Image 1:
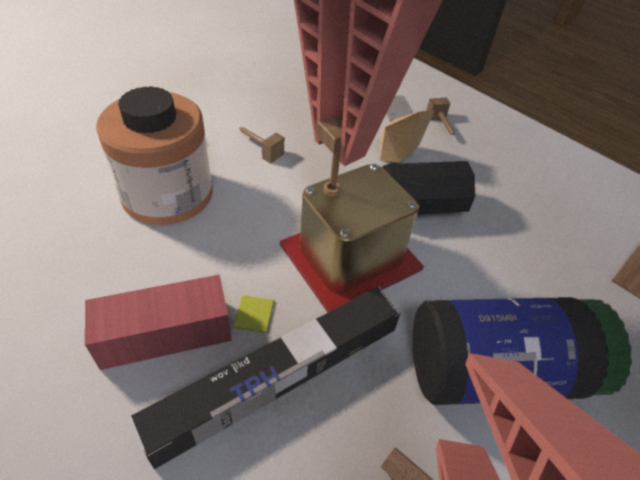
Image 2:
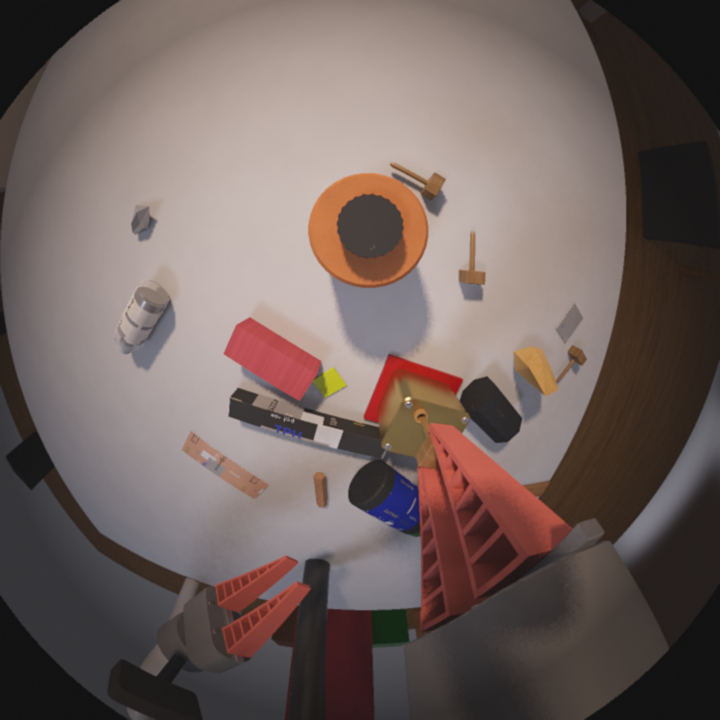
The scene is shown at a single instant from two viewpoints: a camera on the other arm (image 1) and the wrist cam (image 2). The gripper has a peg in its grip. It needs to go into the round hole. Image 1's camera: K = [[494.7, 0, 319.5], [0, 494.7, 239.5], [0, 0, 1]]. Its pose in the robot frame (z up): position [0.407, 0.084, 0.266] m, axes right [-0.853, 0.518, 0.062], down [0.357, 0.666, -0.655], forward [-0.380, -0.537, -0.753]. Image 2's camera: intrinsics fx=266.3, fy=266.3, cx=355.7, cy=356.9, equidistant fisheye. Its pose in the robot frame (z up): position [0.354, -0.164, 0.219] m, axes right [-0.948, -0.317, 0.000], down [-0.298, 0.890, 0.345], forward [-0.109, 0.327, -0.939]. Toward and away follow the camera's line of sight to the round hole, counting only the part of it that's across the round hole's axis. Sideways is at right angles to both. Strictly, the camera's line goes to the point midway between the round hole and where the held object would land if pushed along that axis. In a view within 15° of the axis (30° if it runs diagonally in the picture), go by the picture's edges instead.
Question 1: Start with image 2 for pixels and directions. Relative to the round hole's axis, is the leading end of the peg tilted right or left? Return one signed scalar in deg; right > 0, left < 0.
0.2

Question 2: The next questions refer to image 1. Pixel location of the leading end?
(333, 184)

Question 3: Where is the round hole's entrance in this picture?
(332, 186)

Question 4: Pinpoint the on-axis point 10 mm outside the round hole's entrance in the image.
(333, 173)

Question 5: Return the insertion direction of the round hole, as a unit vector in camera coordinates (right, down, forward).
[-0.06, 0.66, 0.75]

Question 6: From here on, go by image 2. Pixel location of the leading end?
(423, 418)

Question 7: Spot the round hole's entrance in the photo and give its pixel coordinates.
(421, 417)

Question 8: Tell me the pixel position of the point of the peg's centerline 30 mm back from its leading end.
(433, 446)

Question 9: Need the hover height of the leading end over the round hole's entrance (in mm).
1.2 mm

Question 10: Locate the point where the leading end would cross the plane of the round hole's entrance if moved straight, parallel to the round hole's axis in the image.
(422, 417)

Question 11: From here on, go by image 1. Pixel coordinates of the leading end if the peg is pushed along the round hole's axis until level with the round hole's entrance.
(333, 186)
